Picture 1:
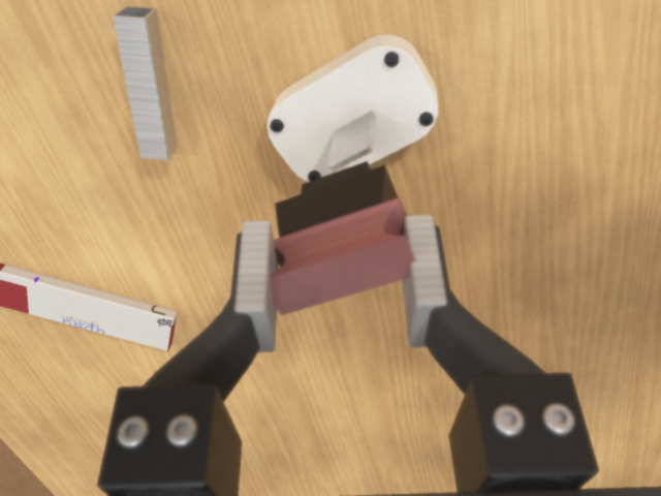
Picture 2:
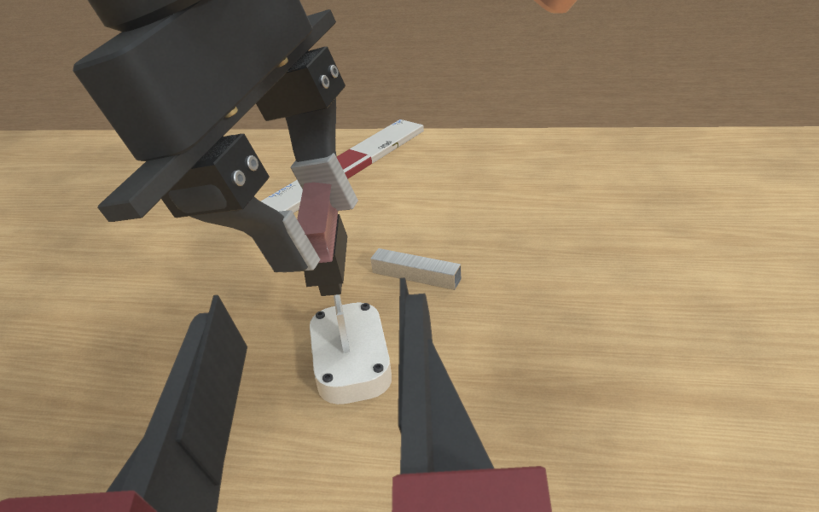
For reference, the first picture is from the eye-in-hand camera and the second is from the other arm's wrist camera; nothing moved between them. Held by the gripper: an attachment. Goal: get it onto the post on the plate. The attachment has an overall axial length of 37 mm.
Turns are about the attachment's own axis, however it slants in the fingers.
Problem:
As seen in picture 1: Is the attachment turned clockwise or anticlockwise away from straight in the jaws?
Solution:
anticlockwise
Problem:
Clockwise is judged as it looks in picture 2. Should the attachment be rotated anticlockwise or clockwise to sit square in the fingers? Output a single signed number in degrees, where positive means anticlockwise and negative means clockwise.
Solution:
-21
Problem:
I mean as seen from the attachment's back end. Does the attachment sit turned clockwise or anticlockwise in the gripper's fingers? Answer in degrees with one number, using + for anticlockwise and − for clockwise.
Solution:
+21
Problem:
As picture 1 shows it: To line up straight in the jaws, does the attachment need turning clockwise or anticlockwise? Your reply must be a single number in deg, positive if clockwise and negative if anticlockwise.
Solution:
+21
